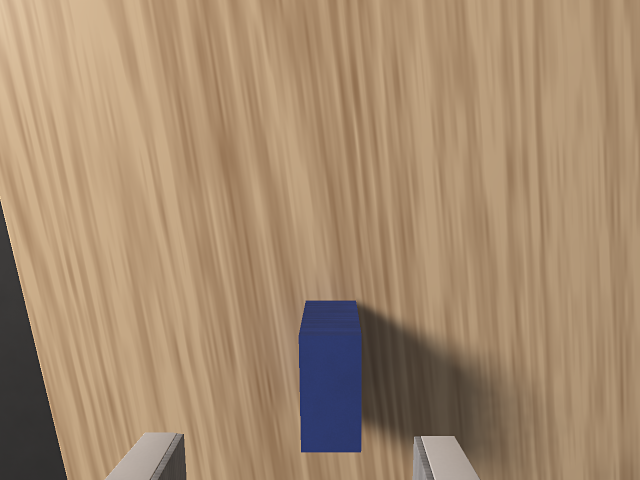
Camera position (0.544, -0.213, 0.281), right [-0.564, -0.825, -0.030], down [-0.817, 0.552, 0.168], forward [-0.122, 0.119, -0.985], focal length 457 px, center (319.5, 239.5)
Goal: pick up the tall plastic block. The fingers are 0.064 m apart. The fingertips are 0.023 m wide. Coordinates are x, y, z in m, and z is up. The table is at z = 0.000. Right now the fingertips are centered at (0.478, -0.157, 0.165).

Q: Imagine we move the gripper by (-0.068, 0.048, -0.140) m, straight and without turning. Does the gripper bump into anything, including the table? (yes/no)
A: no
